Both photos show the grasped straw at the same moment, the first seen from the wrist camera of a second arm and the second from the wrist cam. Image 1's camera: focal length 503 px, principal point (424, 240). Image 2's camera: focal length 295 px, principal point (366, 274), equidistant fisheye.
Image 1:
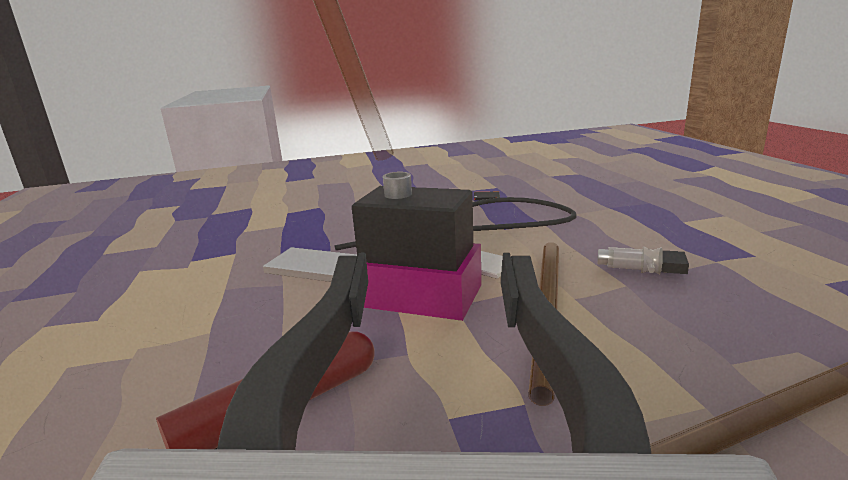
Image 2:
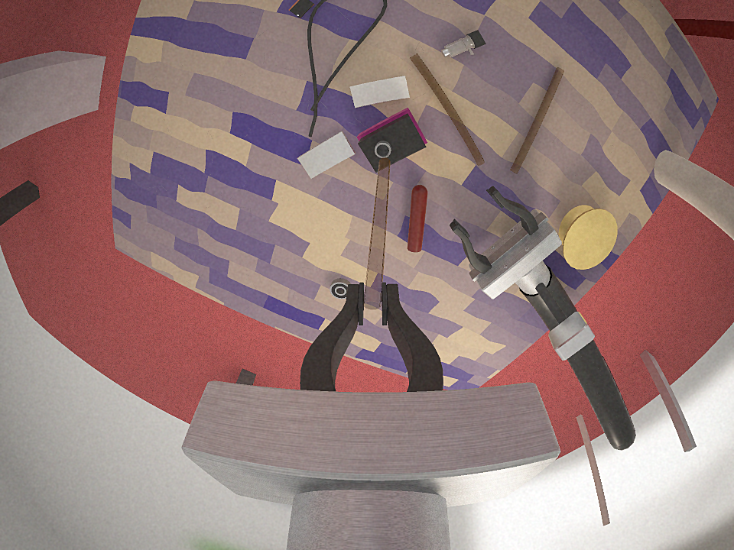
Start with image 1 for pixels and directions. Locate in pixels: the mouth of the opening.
(396, 175)

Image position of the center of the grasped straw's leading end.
(384, 155)

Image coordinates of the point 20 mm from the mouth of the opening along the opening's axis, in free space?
(393, 138)

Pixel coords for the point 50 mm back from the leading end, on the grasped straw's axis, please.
(348, 62)

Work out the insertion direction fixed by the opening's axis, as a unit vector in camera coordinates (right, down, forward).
[0.06, 0.92, 0.38]

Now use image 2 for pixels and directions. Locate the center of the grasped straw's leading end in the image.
(384, 162)

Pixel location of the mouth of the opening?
(382, 150)

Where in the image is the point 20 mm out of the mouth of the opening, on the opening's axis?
(381, 155)

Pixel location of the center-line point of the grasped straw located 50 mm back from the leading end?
(381, 195)

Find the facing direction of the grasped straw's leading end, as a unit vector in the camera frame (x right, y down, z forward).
[0.09, -0.81, 0.58]

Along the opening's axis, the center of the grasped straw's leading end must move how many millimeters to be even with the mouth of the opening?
13 mm

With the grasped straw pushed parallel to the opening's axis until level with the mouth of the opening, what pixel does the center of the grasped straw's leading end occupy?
(385, 158)

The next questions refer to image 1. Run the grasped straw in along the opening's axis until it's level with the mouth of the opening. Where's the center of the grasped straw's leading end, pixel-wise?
(386, 179)

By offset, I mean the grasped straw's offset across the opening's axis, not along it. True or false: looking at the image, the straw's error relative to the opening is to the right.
False

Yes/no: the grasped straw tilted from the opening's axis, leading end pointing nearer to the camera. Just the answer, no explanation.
no

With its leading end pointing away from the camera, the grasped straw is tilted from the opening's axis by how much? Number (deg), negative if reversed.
10.0

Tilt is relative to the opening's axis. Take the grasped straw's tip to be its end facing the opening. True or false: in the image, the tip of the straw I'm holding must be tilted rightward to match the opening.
False

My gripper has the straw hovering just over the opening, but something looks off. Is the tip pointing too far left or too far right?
Too far right.

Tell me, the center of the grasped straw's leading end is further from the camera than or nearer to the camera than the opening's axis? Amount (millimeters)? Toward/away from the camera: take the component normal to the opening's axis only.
nearer, 7 mm

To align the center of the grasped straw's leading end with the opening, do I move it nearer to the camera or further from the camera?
further
